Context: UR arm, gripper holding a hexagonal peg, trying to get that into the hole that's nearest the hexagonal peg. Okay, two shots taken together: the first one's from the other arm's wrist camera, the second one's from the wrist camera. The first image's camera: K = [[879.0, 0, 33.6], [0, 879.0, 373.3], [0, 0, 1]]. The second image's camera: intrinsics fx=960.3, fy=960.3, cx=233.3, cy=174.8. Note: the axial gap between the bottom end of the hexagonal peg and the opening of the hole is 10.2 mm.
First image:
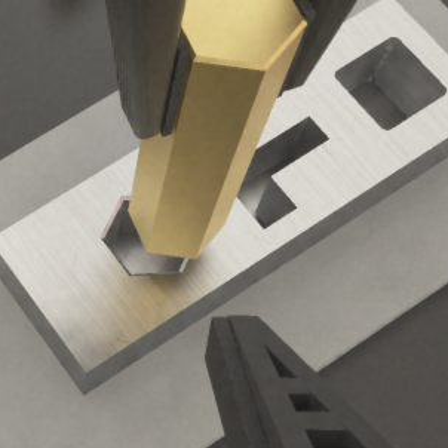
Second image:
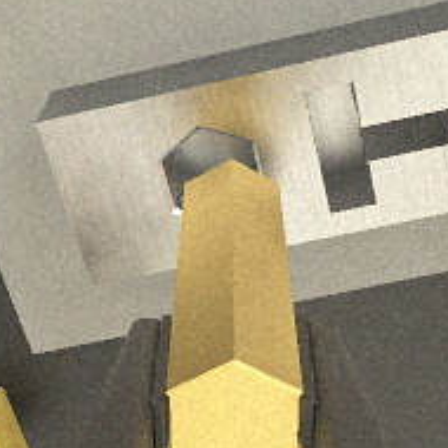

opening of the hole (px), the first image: (151, 233)
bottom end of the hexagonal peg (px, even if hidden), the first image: (175, 219)
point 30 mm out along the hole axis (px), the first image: (163, 177)
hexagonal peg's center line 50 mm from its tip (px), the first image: (208, 106)
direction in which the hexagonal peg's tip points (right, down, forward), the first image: [0.02, 0.30, 0.95]
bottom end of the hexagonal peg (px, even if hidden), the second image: (231, 206)
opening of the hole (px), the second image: (212, 177)
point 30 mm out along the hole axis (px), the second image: (209, 236)
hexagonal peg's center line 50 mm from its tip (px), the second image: (233, 327)
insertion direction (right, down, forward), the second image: [0.00, -0.42, 0.91]
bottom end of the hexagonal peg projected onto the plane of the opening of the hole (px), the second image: (231, 187)
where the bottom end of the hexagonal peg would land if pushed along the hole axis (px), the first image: (171, 236)

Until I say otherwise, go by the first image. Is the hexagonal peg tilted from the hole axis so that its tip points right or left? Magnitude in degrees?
left, 0.4°

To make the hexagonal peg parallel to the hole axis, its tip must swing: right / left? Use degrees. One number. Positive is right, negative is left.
+0.4

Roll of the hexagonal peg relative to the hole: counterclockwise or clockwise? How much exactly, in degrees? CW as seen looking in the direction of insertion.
clockwise, 13.4°

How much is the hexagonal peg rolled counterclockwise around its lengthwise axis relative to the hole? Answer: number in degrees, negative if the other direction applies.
-13.4
